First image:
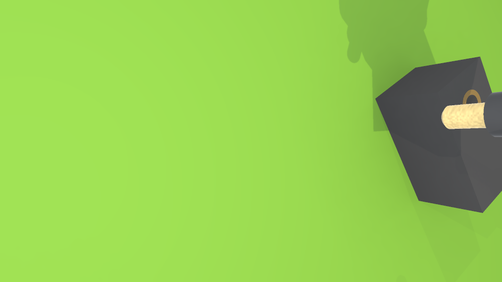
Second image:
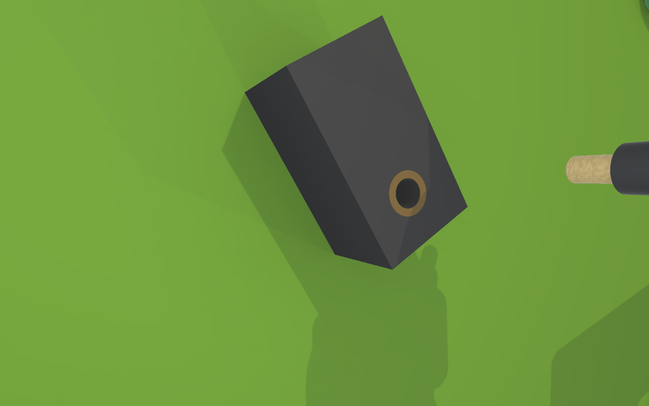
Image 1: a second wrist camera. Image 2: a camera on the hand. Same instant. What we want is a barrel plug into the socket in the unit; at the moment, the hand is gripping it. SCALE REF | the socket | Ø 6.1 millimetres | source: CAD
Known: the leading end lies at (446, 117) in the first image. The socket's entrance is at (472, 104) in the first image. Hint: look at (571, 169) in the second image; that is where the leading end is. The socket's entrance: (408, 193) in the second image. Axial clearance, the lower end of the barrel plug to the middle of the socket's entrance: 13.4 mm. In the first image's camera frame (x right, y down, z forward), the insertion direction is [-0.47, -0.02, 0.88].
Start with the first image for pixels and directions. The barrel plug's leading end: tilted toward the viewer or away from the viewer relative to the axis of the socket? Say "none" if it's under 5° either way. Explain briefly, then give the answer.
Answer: Leading end at (446, 117)
10 mm back along its center line: (490, 114)
If it were straight, that would be at (489, 116)
The difference has a component of 1.3 px away from the viewer
At about 2.77 px/mm, that's 1.3 / 2.77 = 0.5 mm
Its tail end leans asin(0.5 / 10) = 3° that way, so its leading end points toward the viewer
Answer: none

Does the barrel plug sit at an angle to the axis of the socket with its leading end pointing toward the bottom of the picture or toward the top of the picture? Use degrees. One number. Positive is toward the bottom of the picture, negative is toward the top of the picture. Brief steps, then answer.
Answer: Leading end at (446, 117)
10 mm back along its center line: (490, 114)
If it were straight, that would be at (489, 116)
The difference has a component of 1.1 px toward the top of the picture
At about 4.68 px/mm, that's 1.1 / 4.68 = 0.2 mm
Its tail end leans asin(0.2 / 10) = 1° that way, so its leading end points toward the bottom of the picture
Answer: 1

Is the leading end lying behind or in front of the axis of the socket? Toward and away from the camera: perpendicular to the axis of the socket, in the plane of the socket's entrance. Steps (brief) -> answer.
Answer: The first image: leading end at (446, 117), socket at (472, 104)
The second image: leading end at (571, 169), socket at (408, 193)
Let g be the gap along the axis, d the offset away from the first image's camera, and s the offset downward in the first image
s ≈ 3.1 mm
In the first image it looks -5.3 mm out along the axis: 0.85 g + 0.53 d - 0.01 s = -5.3
In the second image it looks 32.8 mm out along the axis: 0.61 g - 0.79 d - 0.05 s = 32.8
Solving: g = 13.4 mm, d = -31.4 mm
Answer: In front
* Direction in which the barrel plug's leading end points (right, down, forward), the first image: [-0.51, 0.00, 0.86]
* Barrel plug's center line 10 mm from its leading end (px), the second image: (621, 168)
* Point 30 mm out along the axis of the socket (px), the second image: (541, 194)
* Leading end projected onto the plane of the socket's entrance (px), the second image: (516, 172)
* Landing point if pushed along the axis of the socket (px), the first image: (400, 119)
